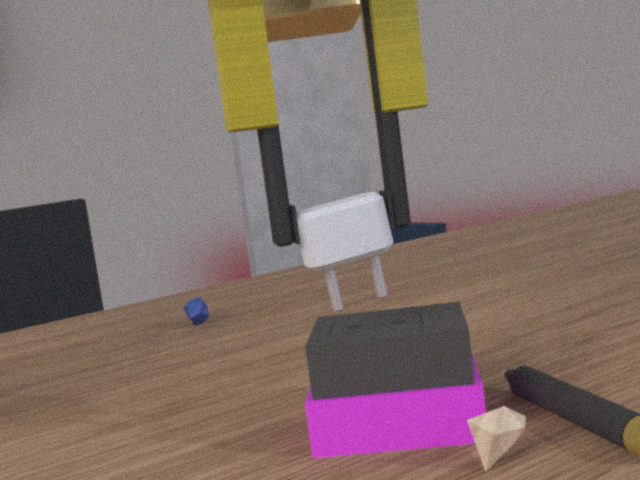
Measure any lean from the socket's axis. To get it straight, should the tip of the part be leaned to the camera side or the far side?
Lean it 3.3° to the camera side.
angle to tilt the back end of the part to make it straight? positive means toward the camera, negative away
-3.3°
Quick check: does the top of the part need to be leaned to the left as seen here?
No.
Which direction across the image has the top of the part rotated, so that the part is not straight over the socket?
Left
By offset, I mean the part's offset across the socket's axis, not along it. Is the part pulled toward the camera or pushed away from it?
pulled
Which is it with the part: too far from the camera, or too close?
Too close to the camera, 13.2 mm.
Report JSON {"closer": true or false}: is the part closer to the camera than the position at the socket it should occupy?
{"closer": true}
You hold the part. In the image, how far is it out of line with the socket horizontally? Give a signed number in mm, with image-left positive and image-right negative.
+5.0 mm
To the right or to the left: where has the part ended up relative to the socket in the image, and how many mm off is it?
To the left, 5.0 mm
